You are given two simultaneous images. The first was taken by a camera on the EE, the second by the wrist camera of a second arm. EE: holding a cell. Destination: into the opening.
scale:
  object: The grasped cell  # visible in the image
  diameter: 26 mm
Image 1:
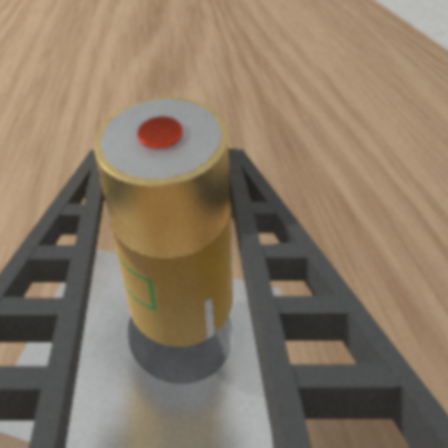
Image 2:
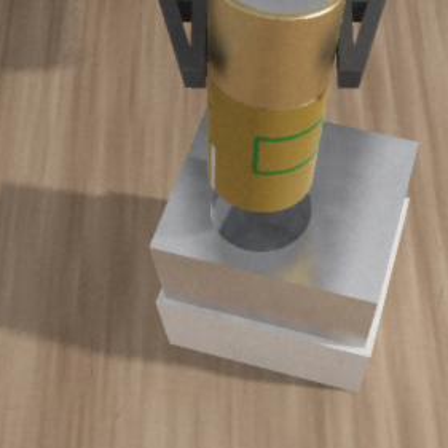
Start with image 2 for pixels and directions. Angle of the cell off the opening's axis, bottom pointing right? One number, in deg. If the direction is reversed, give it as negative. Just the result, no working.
-5
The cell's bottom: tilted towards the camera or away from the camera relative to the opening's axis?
towards
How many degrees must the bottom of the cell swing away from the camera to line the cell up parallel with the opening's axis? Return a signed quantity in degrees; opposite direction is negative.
6
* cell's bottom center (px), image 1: [180, 293]
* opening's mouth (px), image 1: [180, 330]
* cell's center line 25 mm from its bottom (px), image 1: [171, 222]
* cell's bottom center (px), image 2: [260, 173]
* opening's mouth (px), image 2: [261, 208]
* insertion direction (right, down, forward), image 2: [-0.01, 0.38, 0.93]
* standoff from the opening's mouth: 13.8 mm
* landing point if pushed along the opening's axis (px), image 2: [261, 206]
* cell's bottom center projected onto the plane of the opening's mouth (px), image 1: [180, 331]
